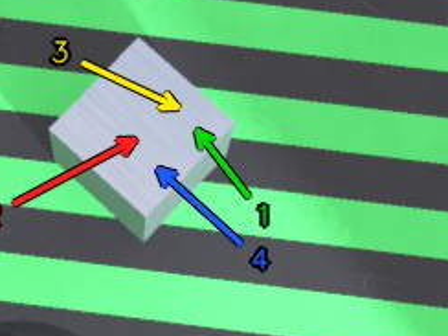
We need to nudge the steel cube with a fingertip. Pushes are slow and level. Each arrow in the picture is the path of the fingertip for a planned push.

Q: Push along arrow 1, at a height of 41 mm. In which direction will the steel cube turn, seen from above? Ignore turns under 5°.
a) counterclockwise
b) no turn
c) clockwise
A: a
